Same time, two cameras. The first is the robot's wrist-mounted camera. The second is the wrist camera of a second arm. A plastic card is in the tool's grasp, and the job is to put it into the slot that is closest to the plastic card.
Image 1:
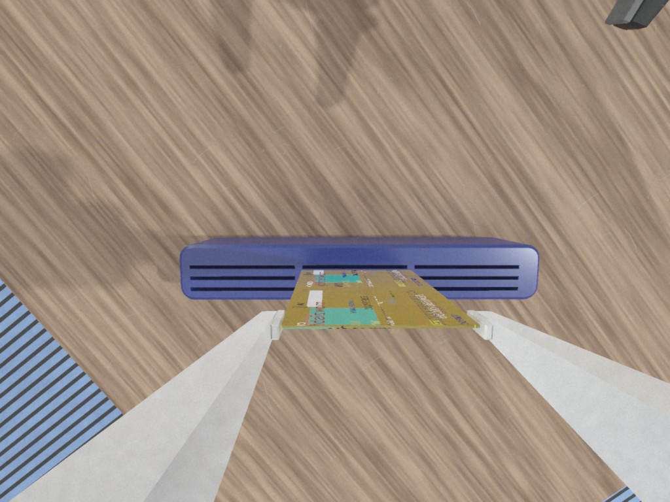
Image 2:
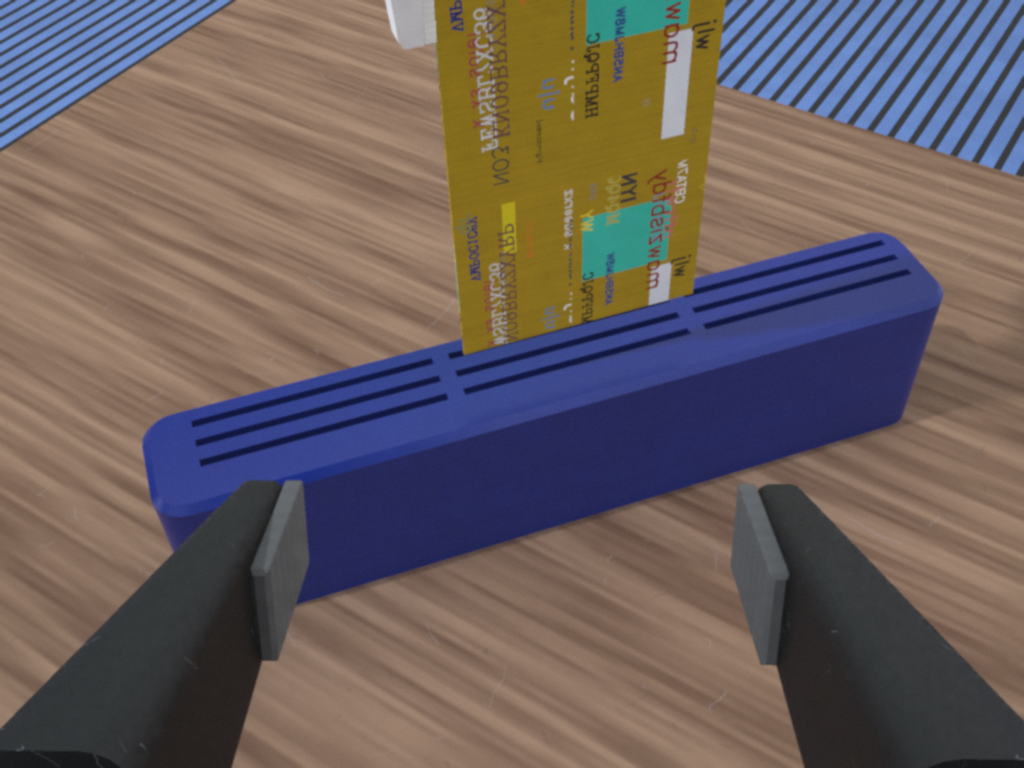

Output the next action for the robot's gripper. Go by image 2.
It's lined up and straight, so guide it straight in.
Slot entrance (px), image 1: x=354, y=267
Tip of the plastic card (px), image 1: x=356, y=271
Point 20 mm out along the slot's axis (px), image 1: x=357, y=274
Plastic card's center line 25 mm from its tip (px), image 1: x=360, y=281
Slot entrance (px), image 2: x=579, y=360
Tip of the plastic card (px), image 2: x=580, y=322
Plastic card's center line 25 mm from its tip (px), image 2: x=581, y=234
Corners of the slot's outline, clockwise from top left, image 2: x=464, y=388, x=685, y=328, x=689, y=334, x=467, y=394
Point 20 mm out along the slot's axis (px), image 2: x=580, y=295
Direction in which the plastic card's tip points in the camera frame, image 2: [0.03, 0.68, 0.73]
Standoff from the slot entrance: 12 mm
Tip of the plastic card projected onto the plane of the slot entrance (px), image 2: x=579, y=360
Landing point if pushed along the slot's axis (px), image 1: x=354, y=267
